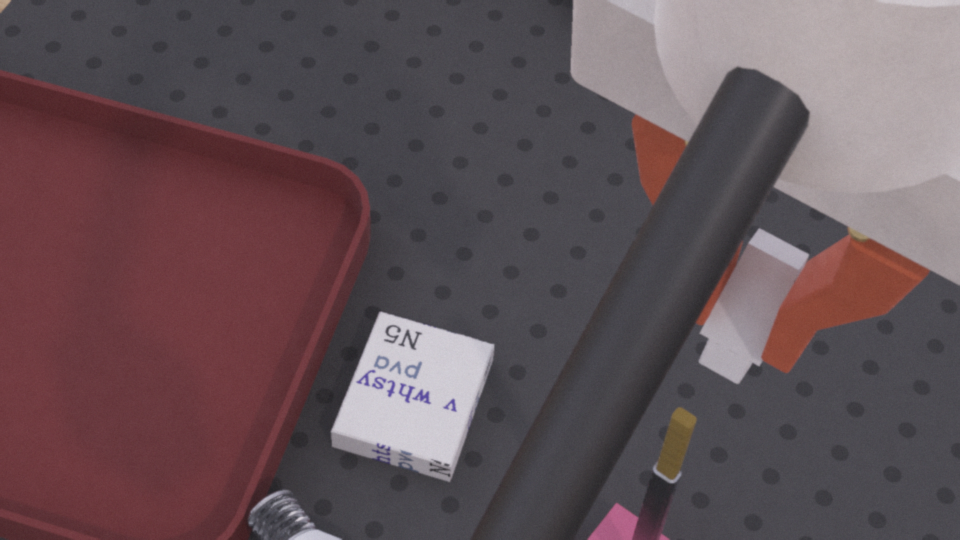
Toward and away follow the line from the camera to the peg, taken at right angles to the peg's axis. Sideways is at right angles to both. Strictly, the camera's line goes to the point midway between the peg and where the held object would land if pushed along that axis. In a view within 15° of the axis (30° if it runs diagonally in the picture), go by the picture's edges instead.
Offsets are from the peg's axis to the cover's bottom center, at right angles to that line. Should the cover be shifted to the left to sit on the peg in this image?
Yes
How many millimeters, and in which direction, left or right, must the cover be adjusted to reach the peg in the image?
5.2 mm, left
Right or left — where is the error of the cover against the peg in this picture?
Right
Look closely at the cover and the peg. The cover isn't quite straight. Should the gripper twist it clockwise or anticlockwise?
clockwise
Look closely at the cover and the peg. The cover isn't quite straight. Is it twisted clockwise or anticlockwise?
anticlockwise
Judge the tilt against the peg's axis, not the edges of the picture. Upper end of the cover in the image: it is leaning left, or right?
right
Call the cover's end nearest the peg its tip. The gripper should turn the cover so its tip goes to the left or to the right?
So the tip goes to the right.
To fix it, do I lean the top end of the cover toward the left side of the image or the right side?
Left side
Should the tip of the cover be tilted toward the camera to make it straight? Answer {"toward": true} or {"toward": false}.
{"toward": false}
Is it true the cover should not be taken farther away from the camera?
Yes
